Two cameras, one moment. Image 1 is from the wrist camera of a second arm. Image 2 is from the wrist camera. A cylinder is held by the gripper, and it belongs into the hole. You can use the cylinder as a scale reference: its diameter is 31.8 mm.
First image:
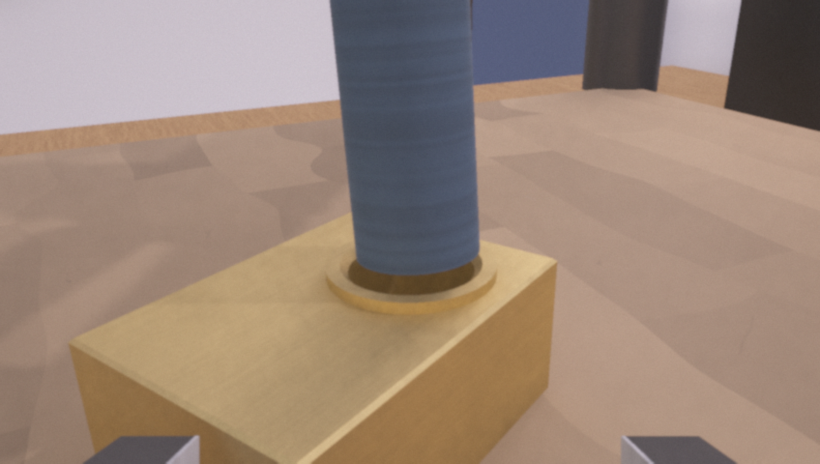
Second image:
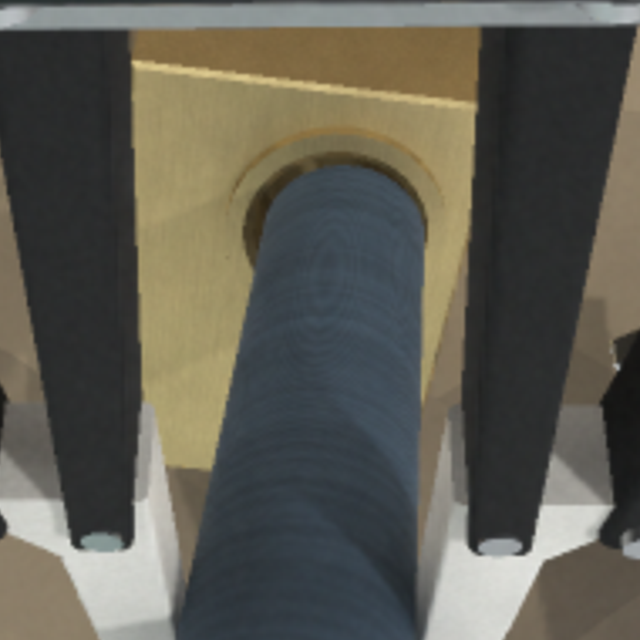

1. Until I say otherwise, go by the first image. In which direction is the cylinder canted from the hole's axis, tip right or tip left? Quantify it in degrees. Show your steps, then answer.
Tip at [417, 251]
50 mm back along its center line: [403, 50]
If it were straight, that would be at [415, 51]
The difference has a component of 12.0 px left
At about 4.34 px/mm, that's 12.0 / 4.34 = 2.8 mm
Its tail end leans asin(2.8 / 50) = 3° that way, so its tip points right
Answer: right, 3 deg
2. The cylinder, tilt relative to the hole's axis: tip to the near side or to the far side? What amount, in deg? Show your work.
If it were straight, the cylinder would be seen about 66° from end-on
It's seen about 69° from end-on
Its tail end leans 69 - 66 = 3° to the far side, so its tip points to the near side
Answer: near side, 3 deg
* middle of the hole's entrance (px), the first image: [411, 262]
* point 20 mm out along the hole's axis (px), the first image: [409, 188]
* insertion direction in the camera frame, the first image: [0.02, 0.92, 0.38]
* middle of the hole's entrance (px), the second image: [335, 235]
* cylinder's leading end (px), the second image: [343, 239]
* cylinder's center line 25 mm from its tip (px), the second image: [335, 307]
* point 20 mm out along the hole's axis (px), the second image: [336, 291]
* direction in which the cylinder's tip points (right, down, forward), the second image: [0.12, -0.63, 0.76]
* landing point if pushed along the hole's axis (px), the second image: [342, 231]
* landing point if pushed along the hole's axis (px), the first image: [418, 261]
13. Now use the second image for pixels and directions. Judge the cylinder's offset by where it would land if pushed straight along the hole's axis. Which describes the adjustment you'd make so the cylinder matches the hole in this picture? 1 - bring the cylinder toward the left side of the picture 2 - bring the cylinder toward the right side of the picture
1
